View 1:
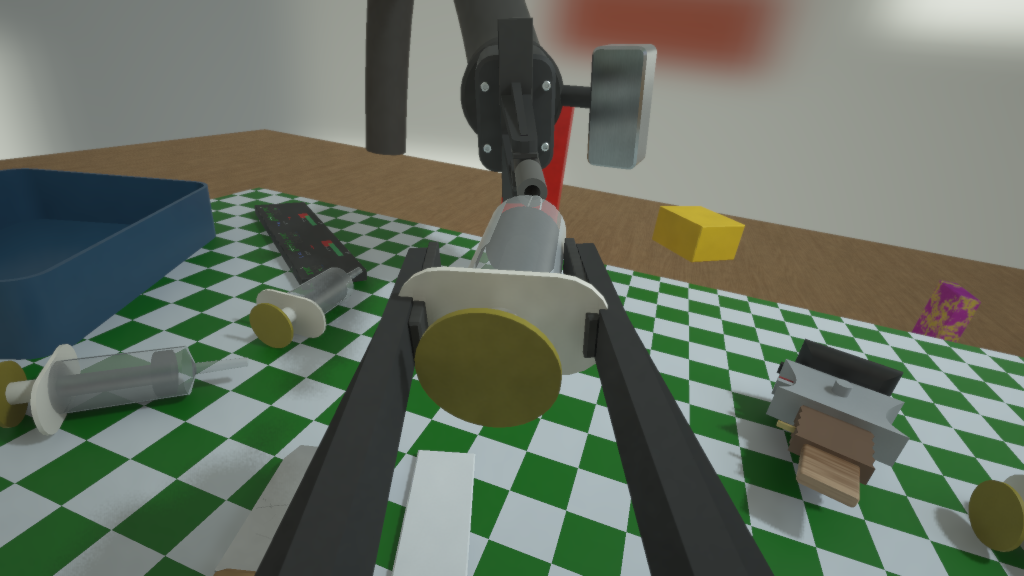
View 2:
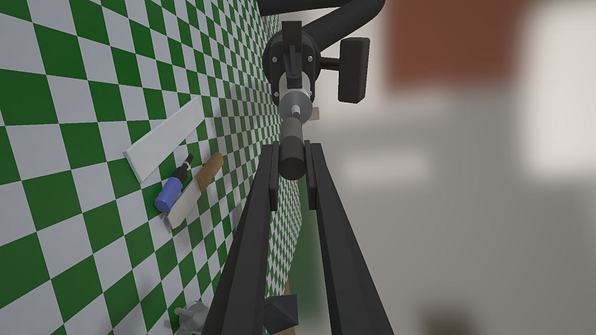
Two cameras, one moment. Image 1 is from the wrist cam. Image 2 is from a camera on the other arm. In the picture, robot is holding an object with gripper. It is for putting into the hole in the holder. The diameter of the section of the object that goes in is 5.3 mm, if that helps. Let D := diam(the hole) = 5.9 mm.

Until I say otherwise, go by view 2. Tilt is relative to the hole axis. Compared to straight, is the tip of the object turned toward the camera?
Yes
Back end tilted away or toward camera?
away
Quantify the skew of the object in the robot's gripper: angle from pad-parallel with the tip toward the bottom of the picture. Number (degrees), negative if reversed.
-10.1
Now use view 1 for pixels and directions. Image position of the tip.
(536,201)
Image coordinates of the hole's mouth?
(532,192)
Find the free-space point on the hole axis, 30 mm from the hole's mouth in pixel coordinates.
(538,227)
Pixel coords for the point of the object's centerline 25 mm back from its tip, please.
(526,233)
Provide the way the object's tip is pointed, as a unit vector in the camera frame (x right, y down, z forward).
[0.15, -0.52, 0.84]
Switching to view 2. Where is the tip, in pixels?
(296,115)
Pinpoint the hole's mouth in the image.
(291,127)
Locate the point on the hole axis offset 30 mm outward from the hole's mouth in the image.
(290,107)
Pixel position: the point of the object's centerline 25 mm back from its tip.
(295,108)
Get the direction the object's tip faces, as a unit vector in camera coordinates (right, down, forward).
[0.02, 0.36, -0.93]
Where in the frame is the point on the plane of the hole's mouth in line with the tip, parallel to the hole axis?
(297,126)
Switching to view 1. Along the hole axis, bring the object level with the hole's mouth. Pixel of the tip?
(532,184)
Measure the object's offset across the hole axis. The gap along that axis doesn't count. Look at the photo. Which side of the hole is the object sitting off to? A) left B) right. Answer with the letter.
B
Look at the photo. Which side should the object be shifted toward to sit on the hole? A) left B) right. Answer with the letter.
A
